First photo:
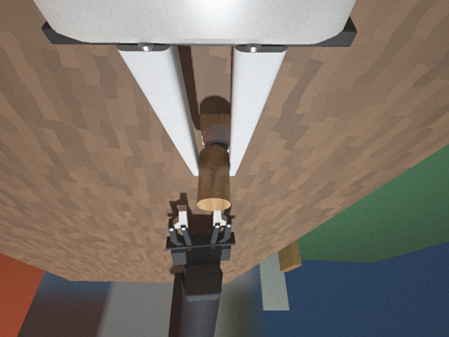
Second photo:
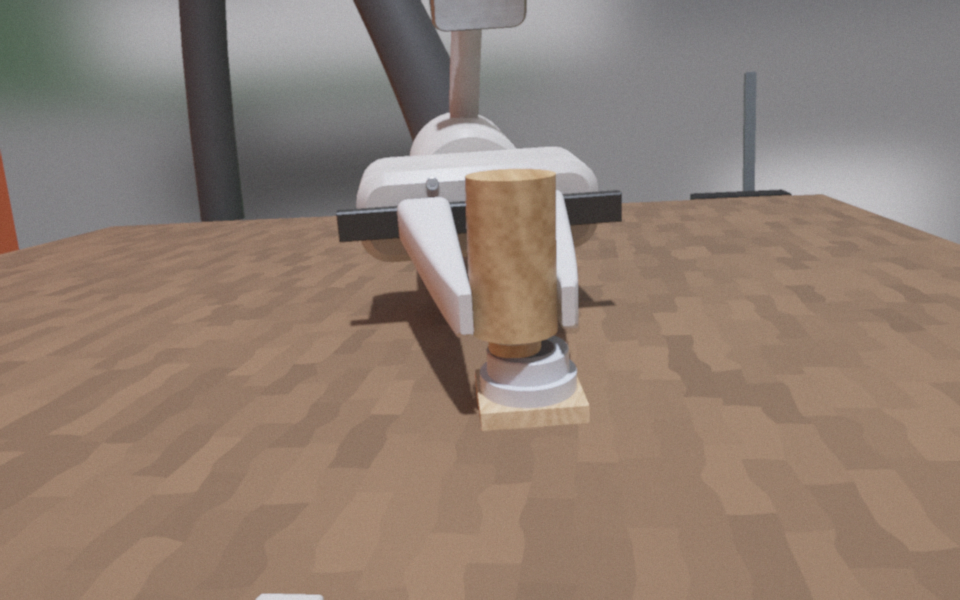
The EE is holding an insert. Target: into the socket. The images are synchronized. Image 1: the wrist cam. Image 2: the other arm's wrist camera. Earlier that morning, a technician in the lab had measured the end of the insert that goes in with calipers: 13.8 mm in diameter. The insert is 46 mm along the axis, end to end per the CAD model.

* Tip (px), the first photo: (214, 149)
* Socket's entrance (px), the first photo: (218, 147)
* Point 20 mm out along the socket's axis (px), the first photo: (218, 170)
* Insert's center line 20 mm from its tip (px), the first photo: (214, 171)
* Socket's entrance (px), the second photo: (527, 347)
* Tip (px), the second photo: (514, 349)
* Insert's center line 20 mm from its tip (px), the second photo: (512, 275)
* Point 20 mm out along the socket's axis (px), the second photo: (524, 275)
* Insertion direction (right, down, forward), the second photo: [0.05, 0.94, 0.33]
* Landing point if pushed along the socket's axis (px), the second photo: (514, 351)
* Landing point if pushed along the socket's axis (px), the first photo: (214, 148)
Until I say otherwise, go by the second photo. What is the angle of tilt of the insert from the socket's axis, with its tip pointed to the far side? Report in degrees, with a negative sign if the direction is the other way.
-3
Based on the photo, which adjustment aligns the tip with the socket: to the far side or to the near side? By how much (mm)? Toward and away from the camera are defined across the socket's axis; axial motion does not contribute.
2.5 mm to the far side
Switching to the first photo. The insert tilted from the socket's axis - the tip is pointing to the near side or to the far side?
Far side
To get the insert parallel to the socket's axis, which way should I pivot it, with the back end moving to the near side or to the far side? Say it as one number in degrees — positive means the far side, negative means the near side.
3
